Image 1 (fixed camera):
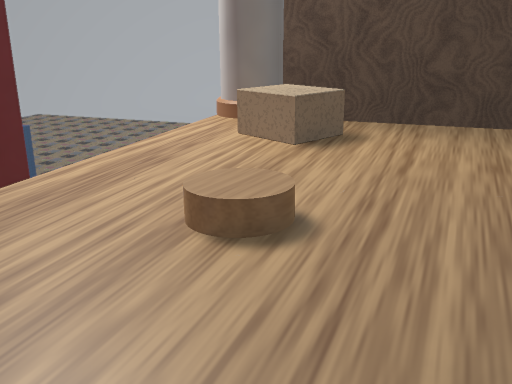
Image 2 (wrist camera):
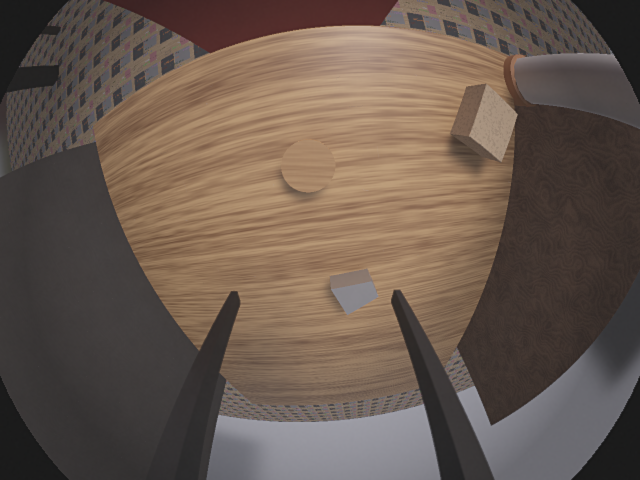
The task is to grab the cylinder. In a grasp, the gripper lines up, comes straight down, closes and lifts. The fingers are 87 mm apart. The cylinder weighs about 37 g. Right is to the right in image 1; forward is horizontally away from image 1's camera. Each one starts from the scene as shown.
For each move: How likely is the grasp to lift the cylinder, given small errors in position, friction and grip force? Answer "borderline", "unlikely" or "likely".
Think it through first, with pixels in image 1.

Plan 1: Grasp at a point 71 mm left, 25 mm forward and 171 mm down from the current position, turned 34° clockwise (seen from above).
Open fingertips: (112, 205) and (256, 184)
Their height above the table: 11 mm
Way in: a finger hits the cylinder at (261, 169).
Answer: unlikely

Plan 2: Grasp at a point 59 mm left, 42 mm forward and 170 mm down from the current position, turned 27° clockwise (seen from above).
Open fingertips: (144, 197) and (270, 174)
Their height above the table: 11 mm
Way in: clear.
The fingers overlap it by 10 mm from their tips.
They meet a corner or a slope.
That's too steep for friction to hold.
Answer: unlikely

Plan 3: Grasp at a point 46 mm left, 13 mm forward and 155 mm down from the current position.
Open fingertips: (181, 194) and (267, 157)
Their height above the table: 26 mm
Way in: clear.
Between the pads: nothing. They close 5 mm short of it.
Answer: unlikely

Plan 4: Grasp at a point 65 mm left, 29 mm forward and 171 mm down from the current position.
Open fingertips: (150, 214) and (238, 174)
Their height above the table: 10 mm
Way in: clear.
The fingers overlap it by 10 mm from their tips.
They meet a corner or a slope.
That's too steep for friction to hold.
Answer: unlikely

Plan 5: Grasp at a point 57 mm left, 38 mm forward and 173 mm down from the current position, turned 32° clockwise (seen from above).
Open fingertips: (143, 202) and (276, 181)
Their height above the table: 8 mm
Way in: clear.
The fingers overlap it by 13 mm from their tips.
They meet a corner or a slope.
That's too steep for friction to hold.
Answer: unlikely

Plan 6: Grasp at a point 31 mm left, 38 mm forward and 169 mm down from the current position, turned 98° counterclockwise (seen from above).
Open fingertips: (192, 177) and (327, 191)
Their height above the table: 13 mm
Way in: clear.
The fingers overlap it by 8 mm from their tips.
They meet a corner or a slope.
That's too steep for friction to hold.
Answer: unlikely
